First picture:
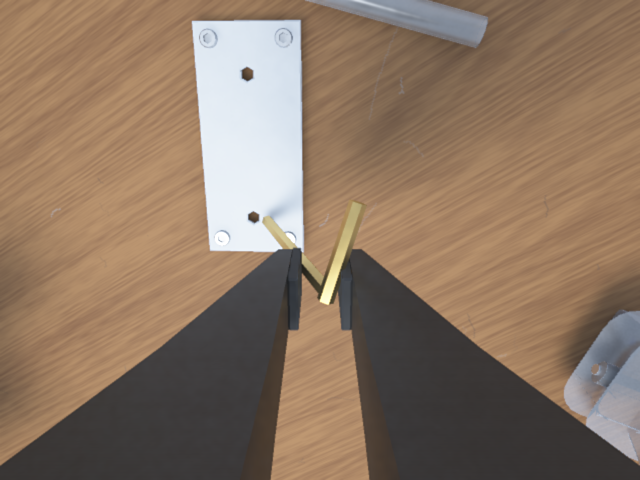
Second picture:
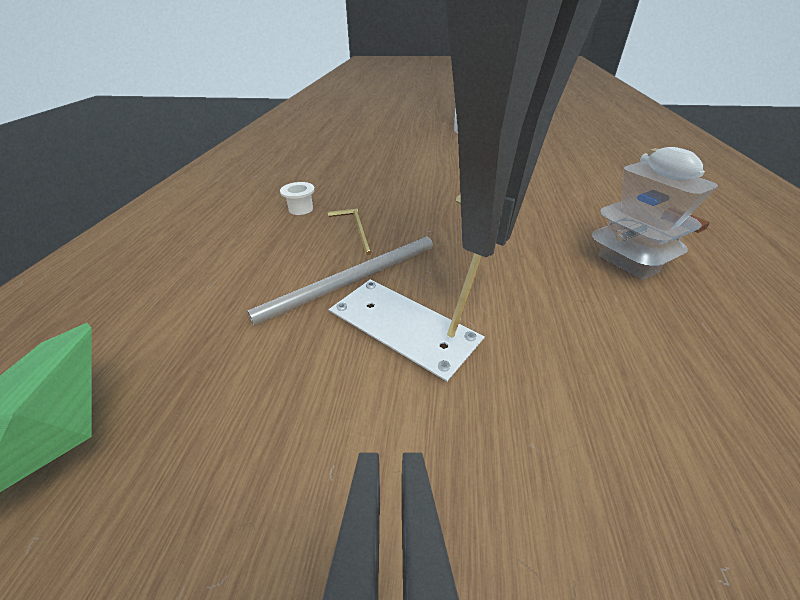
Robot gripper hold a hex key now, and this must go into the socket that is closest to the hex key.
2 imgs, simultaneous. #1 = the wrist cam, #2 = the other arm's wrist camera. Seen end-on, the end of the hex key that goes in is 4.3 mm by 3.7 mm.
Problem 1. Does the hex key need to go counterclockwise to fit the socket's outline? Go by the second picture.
Yes
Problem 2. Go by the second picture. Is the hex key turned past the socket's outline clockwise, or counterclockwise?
clockwise
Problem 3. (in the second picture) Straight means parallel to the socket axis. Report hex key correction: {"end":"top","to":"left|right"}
{"end":"top","to":"left"}
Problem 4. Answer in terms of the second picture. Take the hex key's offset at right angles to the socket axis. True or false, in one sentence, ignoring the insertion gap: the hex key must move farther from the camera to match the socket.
False, it must not move farther from the camera.
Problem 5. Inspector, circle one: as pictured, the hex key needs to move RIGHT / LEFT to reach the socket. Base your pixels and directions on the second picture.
Left
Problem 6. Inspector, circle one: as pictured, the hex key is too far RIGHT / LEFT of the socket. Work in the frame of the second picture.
Right
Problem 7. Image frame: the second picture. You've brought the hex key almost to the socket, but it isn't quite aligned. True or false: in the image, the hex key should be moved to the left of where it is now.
True
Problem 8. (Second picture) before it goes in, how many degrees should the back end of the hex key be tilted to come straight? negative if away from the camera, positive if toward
+20°
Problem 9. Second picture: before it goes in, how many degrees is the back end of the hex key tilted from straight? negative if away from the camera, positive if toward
-20°
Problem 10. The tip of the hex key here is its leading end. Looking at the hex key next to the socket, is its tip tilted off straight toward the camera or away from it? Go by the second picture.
Its tip is tilted off toward the camera.
